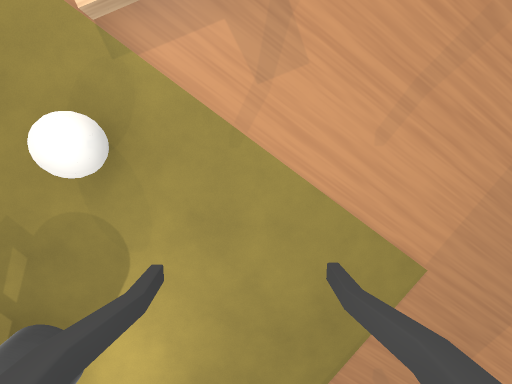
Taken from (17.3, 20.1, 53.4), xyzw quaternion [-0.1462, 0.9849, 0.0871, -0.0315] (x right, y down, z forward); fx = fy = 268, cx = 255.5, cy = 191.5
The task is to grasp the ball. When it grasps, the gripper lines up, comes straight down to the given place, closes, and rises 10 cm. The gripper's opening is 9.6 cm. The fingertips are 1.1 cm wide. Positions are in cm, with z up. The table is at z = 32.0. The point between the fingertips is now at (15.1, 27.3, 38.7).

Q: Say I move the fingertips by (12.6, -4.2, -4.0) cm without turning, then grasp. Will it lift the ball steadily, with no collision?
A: Yes

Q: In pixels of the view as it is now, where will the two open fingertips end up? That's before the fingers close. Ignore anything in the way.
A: (9, 139) and (156, 140)

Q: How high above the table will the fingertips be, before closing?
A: 2.8 cm
